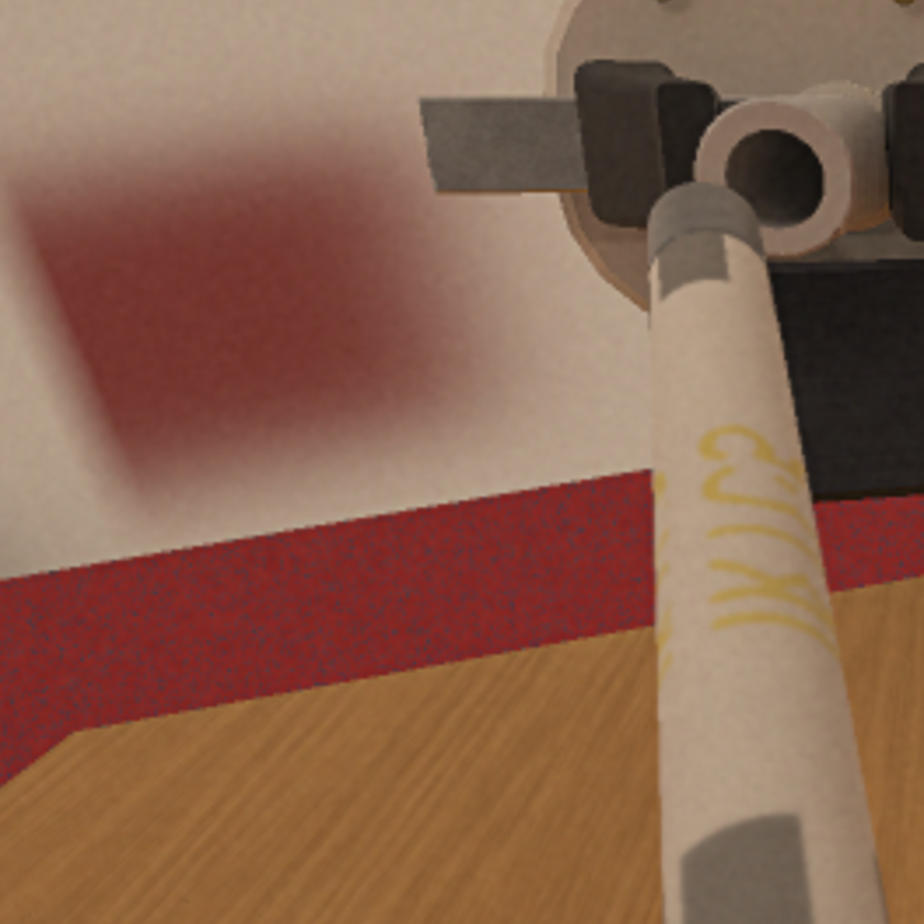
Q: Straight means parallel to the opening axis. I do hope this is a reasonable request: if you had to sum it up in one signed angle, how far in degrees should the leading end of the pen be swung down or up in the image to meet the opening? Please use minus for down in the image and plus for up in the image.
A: -16°
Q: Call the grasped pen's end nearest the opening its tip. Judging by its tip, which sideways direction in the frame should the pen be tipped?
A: Right
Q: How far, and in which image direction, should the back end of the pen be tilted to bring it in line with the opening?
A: 13° to the left
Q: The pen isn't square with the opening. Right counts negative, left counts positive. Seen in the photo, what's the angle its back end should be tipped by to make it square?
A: 13°
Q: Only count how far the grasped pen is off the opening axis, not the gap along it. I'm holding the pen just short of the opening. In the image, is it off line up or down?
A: down
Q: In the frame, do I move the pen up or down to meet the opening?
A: up
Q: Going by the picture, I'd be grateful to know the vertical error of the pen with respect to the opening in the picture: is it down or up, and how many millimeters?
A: Down, 2 mm
